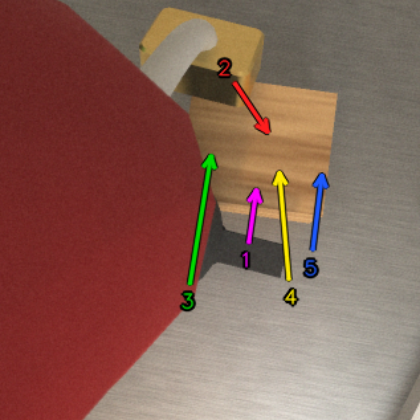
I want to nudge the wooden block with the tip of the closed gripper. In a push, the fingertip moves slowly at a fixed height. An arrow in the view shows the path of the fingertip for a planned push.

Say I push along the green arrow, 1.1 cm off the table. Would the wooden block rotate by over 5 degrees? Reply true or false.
true
